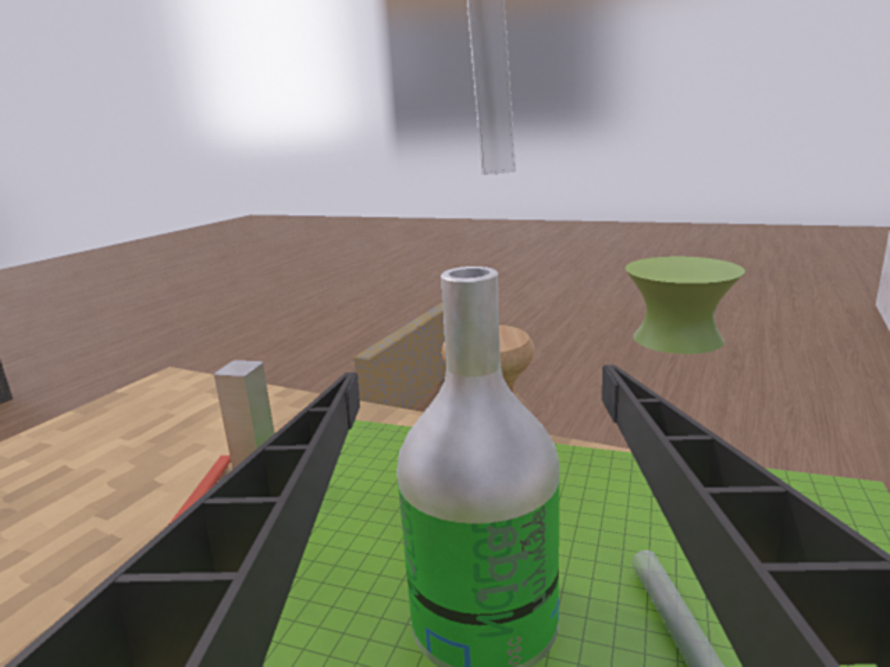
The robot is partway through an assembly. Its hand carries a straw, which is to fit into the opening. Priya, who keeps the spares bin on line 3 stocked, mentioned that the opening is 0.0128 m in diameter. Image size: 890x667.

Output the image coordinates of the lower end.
(499, 172)
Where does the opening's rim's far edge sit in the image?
(469, 268)
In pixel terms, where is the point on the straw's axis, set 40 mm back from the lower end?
(487, 25)
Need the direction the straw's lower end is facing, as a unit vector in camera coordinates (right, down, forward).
[0.11, 0.94, 0.33]
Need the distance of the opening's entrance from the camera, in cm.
18.7 cm
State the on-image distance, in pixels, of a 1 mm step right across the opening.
3.3
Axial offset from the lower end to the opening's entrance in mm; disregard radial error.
29.0 mm
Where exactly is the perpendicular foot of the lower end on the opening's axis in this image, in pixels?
(465, 176)
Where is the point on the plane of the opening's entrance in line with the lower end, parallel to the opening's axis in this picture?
(501, 266)
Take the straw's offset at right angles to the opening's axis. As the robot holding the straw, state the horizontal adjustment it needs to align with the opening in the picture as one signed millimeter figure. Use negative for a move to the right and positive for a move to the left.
+10.1 mm
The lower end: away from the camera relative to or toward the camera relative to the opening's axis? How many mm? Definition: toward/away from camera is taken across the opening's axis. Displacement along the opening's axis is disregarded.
Away, 6.8 mm
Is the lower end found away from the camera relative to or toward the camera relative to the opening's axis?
Away
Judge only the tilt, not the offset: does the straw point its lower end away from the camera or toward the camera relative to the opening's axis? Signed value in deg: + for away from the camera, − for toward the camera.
0.2
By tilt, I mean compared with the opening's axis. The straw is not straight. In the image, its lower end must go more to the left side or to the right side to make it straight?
left
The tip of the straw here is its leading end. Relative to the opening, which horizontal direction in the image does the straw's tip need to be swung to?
Left
